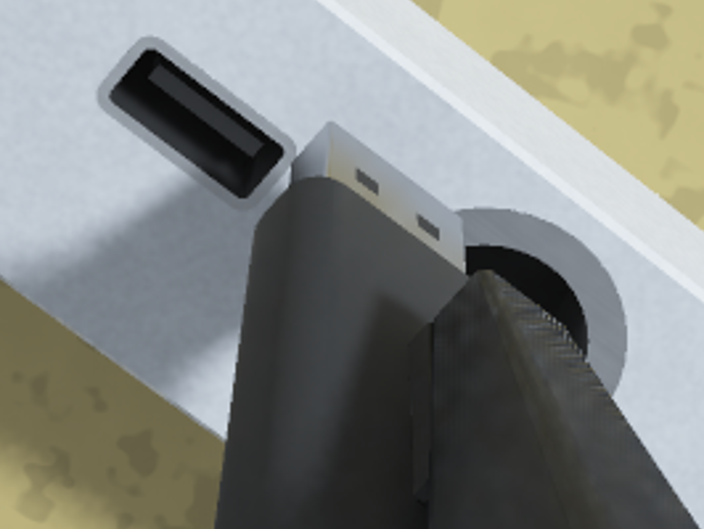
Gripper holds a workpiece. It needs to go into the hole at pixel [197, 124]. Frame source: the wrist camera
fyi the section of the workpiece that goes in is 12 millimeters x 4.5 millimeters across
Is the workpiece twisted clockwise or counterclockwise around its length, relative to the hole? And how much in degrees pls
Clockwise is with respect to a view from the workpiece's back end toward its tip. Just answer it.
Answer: 0.3° clockwise
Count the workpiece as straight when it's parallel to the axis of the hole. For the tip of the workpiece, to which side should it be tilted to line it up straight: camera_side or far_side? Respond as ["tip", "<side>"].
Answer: ["tip", "far_side"]
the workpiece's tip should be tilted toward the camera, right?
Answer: no
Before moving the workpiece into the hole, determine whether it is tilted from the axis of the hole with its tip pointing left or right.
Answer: left
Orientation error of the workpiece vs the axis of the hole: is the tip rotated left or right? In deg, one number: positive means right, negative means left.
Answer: -1.6
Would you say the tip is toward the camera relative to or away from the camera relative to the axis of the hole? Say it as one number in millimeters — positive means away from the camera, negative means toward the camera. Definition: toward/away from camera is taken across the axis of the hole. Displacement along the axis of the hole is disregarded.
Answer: 0
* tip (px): [376, 190]
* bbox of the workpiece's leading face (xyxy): [289, 117, 463, 262]
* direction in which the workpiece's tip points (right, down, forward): [-0.02, -0.30, 0.95]
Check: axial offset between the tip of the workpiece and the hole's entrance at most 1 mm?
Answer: no
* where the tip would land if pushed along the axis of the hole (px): [378, 160]
